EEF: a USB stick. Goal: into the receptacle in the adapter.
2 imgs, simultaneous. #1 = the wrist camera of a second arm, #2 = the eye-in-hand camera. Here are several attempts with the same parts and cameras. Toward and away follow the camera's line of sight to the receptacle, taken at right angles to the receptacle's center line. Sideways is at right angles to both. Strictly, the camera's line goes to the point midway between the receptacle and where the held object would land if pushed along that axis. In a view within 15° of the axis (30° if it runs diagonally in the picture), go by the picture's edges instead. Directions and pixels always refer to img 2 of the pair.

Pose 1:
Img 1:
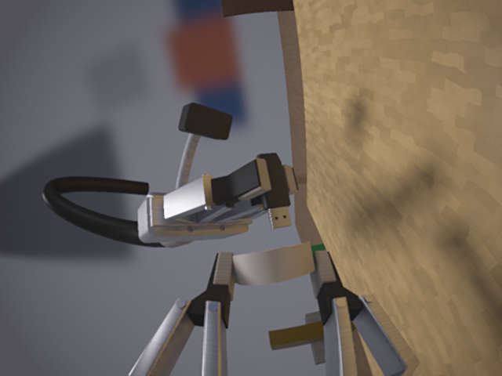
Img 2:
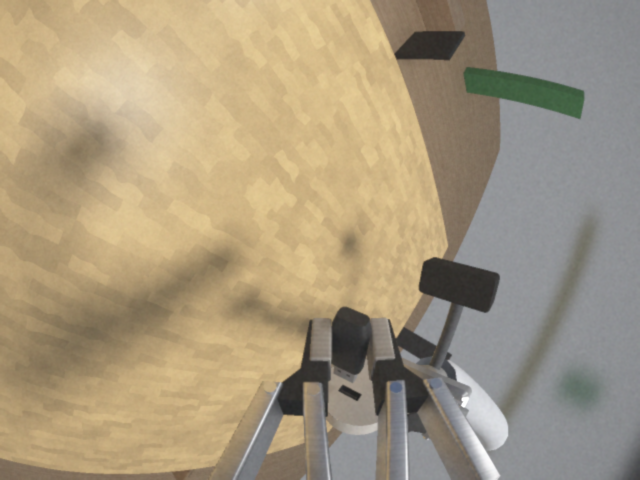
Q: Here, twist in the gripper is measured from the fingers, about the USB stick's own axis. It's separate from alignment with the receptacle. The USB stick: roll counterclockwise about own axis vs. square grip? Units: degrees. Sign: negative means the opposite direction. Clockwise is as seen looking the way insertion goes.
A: -31
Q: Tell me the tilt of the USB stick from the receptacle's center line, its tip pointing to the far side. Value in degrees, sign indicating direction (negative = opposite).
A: -1
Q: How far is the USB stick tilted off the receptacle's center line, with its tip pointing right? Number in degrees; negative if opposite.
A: -1

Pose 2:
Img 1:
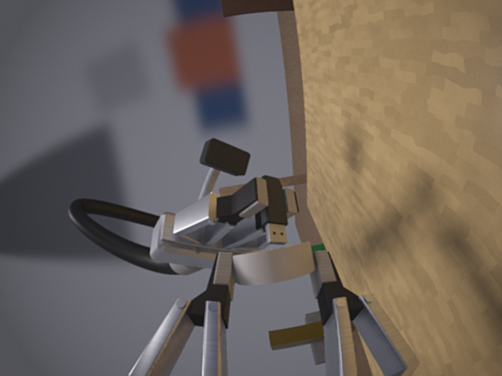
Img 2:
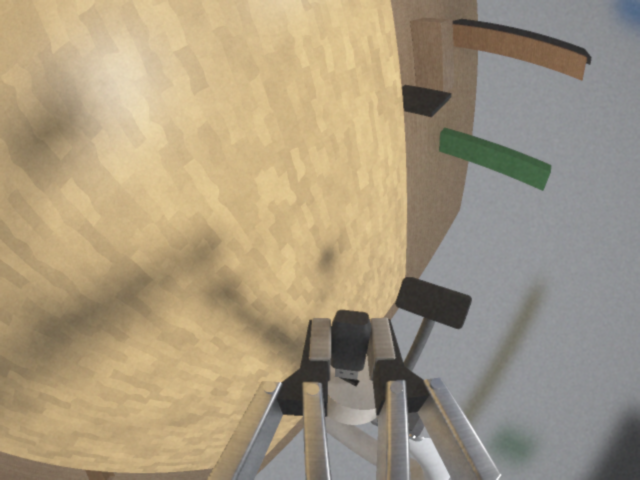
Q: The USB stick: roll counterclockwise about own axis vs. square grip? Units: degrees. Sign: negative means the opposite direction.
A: -9
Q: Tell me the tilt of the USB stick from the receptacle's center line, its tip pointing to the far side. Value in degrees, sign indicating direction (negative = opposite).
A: 14
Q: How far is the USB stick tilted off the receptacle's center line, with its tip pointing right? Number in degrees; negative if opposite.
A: 9

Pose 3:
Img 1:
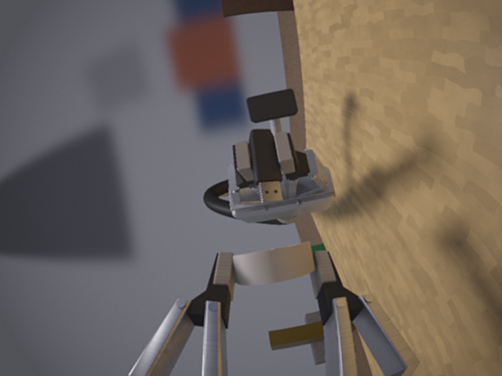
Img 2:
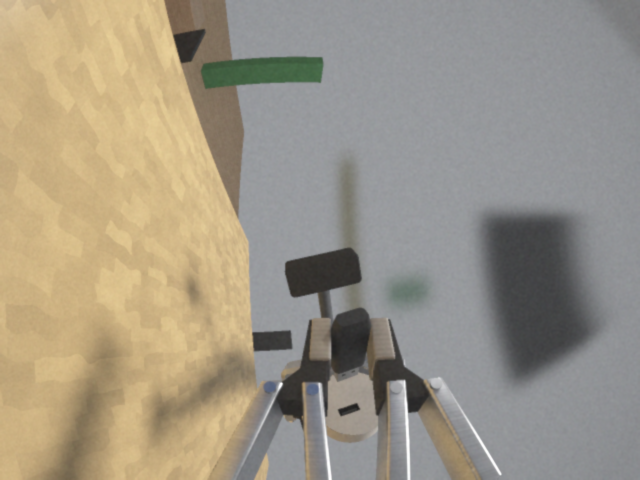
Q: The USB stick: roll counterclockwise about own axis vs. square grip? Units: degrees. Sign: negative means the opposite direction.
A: 23
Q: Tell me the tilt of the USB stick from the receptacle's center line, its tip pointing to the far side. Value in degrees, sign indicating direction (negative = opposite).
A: 1
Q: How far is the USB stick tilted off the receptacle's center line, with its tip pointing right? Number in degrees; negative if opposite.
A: 2

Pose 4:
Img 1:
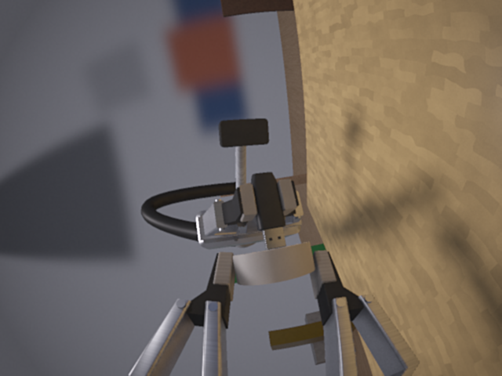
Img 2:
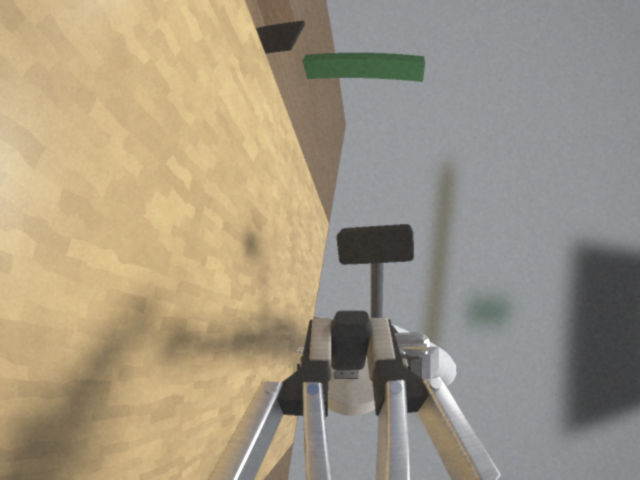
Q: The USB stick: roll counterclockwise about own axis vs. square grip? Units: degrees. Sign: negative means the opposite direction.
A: 0
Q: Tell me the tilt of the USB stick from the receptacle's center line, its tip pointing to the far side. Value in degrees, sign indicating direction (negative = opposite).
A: 0
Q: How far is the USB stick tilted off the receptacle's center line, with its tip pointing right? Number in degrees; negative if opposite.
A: 0

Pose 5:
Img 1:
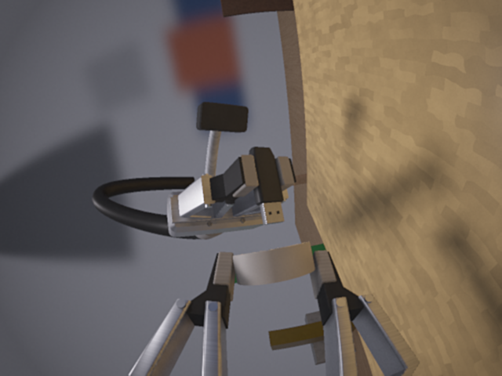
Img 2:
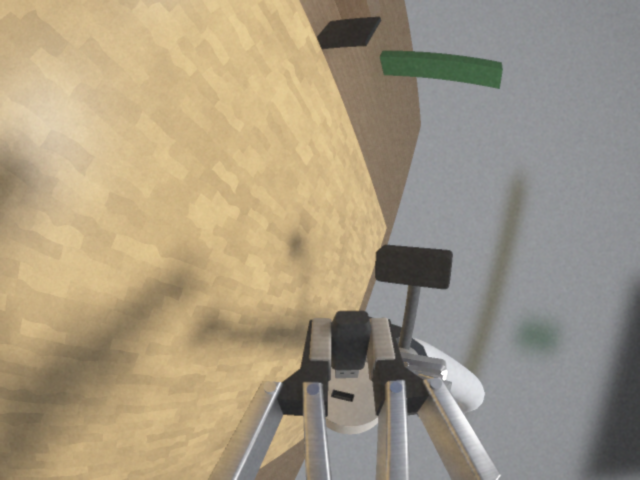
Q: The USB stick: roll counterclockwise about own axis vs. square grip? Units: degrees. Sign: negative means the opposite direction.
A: 0
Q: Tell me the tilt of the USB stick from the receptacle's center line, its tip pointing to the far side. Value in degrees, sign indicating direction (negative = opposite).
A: -1
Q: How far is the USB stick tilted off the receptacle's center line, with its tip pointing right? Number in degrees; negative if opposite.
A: 0
